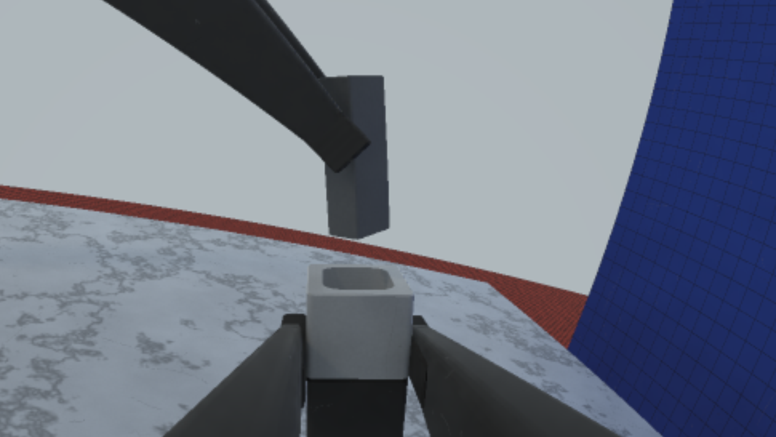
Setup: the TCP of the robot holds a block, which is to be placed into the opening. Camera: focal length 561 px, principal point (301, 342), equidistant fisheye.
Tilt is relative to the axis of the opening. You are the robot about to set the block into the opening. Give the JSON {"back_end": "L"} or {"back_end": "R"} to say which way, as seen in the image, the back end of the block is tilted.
{"back_end": "L"}
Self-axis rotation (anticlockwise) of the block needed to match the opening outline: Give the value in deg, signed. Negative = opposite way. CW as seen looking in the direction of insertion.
42.4
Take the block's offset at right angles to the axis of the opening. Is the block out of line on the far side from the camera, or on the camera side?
On the far side from the camera, 3.3 mm.
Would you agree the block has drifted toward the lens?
No
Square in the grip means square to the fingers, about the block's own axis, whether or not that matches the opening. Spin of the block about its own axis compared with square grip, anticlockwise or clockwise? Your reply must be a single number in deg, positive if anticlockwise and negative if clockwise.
-31.6
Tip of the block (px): (359, 231)
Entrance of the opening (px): (356, 277)
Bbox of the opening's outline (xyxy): [321, 267, 396, 290]
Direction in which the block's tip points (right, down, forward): [0.07, 0.90, 0.42]
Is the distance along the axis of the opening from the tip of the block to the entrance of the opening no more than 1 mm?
No
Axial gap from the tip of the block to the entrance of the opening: 11.5 mm
